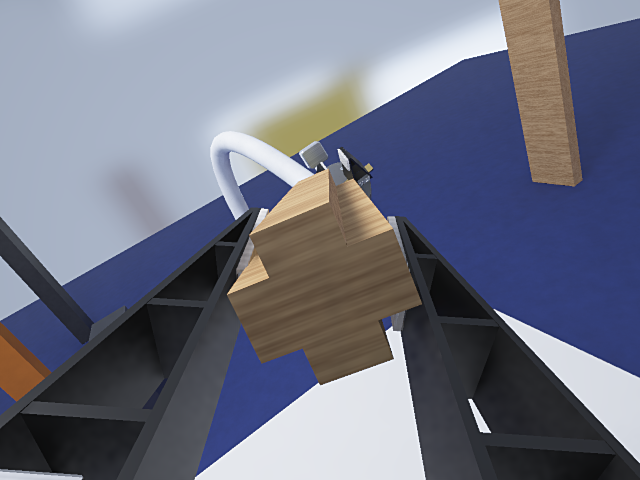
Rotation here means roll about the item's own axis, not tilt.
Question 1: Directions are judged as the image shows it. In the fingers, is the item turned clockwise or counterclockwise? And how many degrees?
Counterclockwise, 26 degrees
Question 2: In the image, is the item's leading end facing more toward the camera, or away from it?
Away
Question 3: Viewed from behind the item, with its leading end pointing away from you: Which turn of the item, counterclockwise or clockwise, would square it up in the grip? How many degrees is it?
Clockwise, 26 degrees
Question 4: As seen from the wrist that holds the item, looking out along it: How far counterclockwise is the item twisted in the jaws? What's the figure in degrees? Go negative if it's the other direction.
+26
